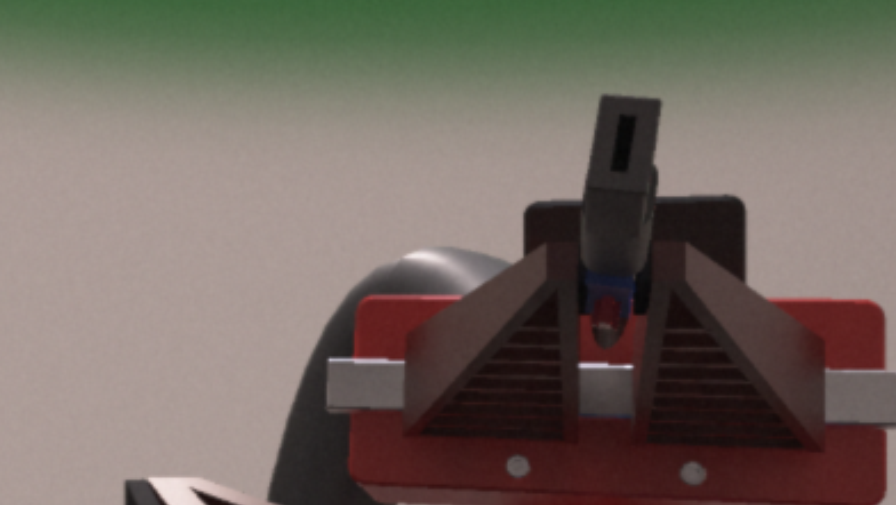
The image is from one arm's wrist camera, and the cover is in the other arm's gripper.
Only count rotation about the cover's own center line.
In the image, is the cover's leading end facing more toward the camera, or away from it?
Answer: toward

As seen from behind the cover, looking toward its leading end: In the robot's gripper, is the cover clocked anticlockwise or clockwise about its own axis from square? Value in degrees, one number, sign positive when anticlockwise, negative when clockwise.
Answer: 8

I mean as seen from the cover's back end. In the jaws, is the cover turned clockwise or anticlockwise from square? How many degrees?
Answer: anticlockwise, 8°
